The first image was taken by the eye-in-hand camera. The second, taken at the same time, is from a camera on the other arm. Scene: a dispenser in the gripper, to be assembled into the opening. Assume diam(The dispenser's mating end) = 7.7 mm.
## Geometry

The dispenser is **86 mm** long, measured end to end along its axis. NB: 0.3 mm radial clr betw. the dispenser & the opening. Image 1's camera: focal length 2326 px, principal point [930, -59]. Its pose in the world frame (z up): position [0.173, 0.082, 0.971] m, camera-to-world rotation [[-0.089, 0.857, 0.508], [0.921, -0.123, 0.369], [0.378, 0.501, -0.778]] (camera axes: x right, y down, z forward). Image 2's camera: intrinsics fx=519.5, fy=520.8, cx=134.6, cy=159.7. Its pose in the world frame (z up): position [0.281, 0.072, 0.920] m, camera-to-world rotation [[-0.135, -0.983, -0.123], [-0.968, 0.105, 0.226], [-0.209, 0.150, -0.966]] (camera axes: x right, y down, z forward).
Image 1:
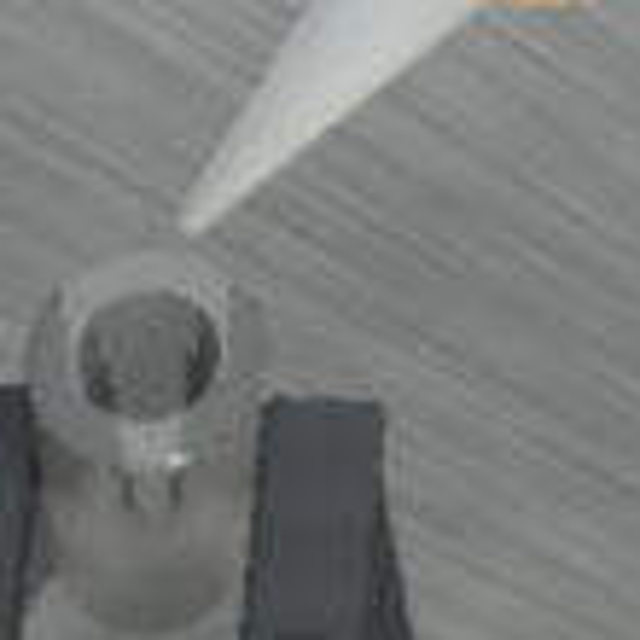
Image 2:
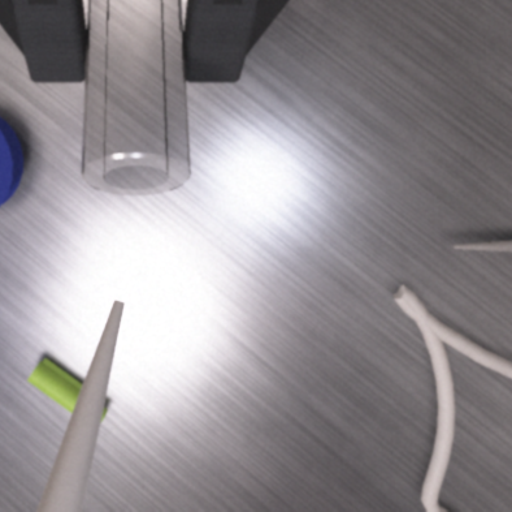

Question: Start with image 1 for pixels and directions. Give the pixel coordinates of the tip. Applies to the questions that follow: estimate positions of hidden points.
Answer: [191, 219]
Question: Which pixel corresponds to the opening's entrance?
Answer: [148, 355]
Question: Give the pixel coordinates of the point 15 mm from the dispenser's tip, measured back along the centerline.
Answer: [277, 123]
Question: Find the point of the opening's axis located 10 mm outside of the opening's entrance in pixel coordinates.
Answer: [147, 299]
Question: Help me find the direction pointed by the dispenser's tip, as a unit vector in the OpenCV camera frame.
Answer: [-0.53, 0.42, 0.74]
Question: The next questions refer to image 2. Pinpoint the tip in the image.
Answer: [119, 301]
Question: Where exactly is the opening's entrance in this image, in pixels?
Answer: [136, 178]
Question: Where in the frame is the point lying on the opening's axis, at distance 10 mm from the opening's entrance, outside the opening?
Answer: [136, 255]
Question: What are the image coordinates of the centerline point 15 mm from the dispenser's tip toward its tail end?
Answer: [81, 434]
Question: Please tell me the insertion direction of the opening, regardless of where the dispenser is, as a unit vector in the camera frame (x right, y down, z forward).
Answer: [-0.01, -0.92, 0.40]
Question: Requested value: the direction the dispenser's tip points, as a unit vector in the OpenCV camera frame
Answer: [0.27, -0.88, 0.39]
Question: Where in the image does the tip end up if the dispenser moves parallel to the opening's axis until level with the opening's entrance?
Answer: [120, 187]
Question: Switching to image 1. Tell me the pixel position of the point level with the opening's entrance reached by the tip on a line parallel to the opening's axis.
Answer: [190, 307]
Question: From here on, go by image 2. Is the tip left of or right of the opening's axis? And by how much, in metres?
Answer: 0.0020 m left
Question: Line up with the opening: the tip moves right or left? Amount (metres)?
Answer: 0.0020 m right
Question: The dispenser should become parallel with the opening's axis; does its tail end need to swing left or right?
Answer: Right
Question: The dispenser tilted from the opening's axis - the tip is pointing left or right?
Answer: Right
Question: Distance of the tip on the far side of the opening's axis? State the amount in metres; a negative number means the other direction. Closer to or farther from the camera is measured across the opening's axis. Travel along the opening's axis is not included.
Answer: 0.0032
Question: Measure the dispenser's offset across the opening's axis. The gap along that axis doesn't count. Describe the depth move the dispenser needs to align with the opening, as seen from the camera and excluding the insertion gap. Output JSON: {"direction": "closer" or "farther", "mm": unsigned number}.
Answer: {"direction": "closer", "mm": 3.2}
